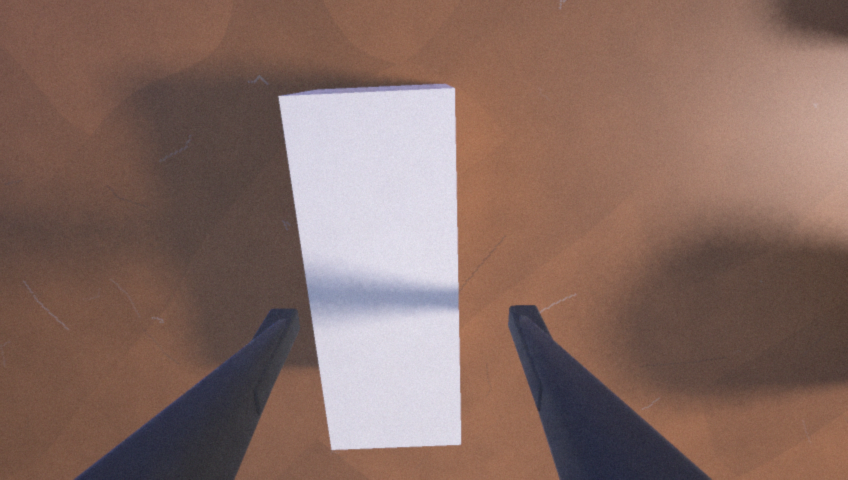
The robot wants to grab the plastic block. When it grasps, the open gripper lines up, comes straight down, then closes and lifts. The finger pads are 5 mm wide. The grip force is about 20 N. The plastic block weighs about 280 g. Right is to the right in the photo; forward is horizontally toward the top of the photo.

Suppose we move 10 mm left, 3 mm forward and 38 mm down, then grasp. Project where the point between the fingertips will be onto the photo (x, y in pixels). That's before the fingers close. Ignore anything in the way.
(382, 260)

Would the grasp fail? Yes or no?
No
